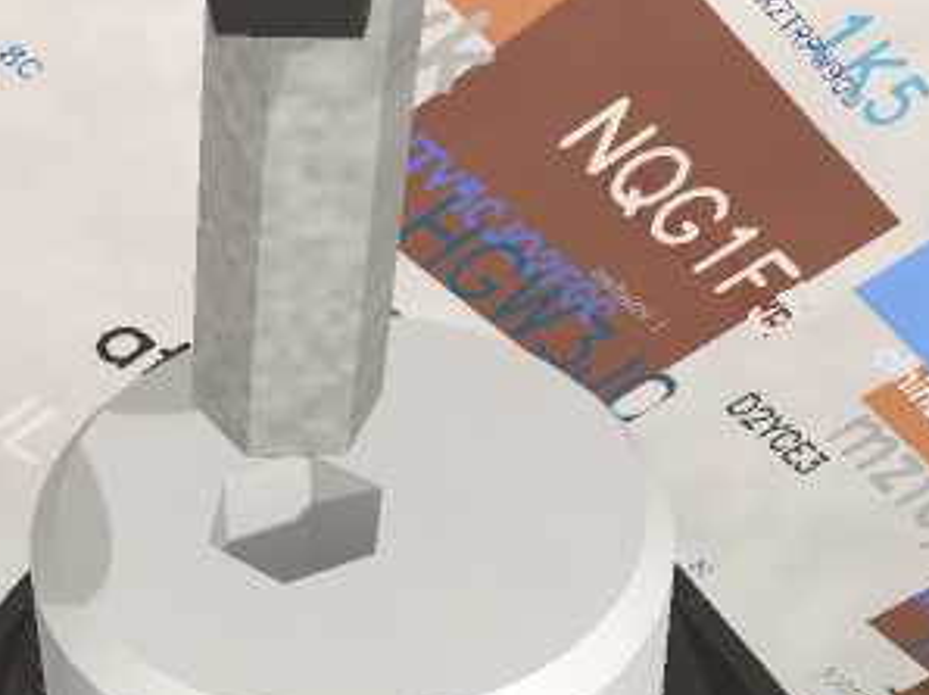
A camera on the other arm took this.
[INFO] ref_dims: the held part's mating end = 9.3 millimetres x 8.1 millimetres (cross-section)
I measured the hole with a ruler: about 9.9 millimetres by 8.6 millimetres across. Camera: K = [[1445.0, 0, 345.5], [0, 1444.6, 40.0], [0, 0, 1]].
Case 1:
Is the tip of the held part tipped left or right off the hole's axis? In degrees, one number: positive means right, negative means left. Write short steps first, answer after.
Tip at [286, 406]
10 mm back along its center line: [299, 234]
If it were straight, that would be at [280, 228]
The difference has a component of 19.2 px right
At about 21.89 px/mm, that's 19.2 / 21.89 = 0.9 mm
Its tail end leans asin(0.9 / 10) = 5° that way, so its tip points left
Final answer: -5

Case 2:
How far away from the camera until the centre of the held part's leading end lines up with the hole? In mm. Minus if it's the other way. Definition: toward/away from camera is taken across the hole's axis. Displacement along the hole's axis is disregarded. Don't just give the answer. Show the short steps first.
Tip at [286, 406], hole at [297, 514]
Gap along the axis ≈ 8.3 mm
Pushed straight in, it lands at [292, 540]
Its miss has a component of 26.0 px toward the camera
Scale that way ≈ 13.64 px/mm
Offset = 26.0 / 13.64 = 1.9 mm
Final answer: 1.9

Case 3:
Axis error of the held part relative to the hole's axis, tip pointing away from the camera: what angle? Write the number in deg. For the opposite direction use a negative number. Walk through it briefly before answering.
If it were straight, the held part would be seen about 53° from end-on
It's seen about 50° from end-on
Its tail end leans 53 - 50 = 3° toward the camera, so its tip points away from the camera
Final answer: 3

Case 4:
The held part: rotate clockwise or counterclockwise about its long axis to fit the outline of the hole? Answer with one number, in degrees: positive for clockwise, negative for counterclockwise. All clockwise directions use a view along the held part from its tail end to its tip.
-16

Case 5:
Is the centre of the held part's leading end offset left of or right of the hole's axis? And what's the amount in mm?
Left, 0.3 mm

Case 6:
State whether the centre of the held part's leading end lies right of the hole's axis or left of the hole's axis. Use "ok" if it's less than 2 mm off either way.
ok

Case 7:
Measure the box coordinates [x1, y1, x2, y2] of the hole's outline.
[209, 455, 381, 580]

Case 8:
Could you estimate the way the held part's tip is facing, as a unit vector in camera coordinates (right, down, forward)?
[-0.08, 0.90, 0.44]
